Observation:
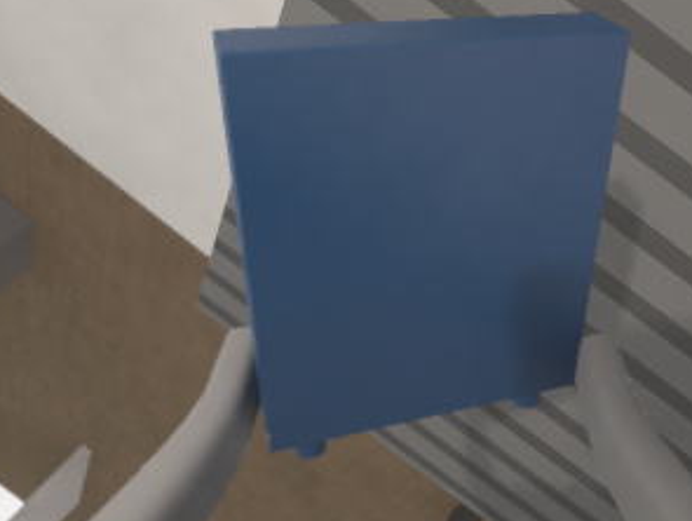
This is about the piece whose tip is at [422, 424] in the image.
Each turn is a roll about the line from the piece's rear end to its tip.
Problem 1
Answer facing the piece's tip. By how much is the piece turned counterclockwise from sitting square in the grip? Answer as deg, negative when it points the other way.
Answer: -19
